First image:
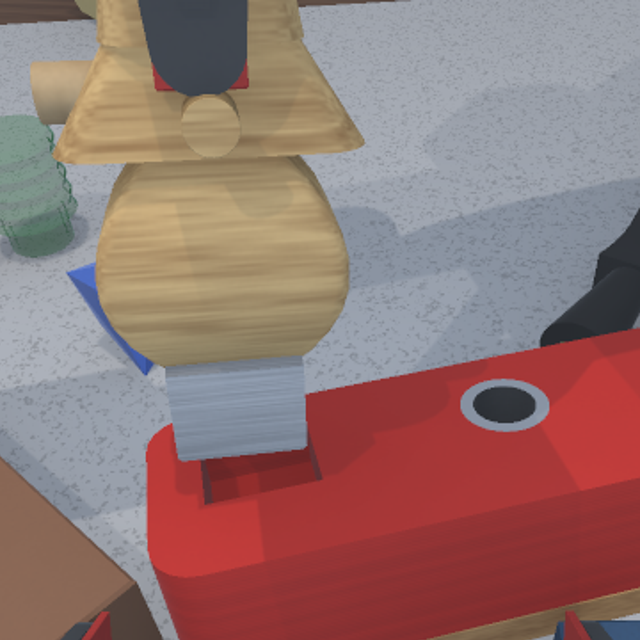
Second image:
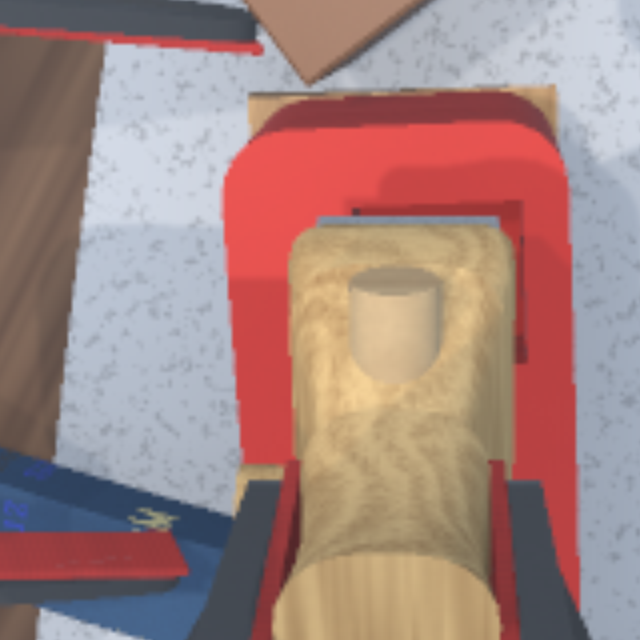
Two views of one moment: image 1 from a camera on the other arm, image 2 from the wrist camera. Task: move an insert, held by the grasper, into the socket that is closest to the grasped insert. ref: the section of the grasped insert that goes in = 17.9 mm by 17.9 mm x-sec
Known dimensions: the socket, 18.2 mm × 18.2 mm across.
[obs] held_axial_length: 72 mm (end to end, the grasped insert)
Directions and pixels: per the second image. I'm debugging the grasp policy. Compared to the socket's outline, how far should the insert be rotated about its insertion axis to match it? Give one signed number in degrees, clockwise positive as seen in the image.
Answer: -3°

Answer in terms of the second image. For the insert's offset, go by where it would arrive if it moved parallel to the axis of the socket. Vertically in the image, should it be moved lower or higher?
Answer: Lower

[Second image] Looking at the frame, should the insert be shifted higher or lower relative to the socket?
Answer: Lower

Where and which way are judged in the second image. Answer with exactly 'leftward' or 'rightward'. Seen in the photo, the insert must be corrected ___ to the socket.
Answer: rightward

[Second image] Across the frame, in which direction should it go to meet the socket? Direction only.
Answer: right

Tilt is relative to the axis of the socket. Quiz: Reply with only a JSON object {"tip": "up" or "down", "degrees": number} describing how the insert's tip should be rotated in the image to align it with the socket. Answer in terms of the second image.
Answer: {"tip": "down", "degrees": 5}
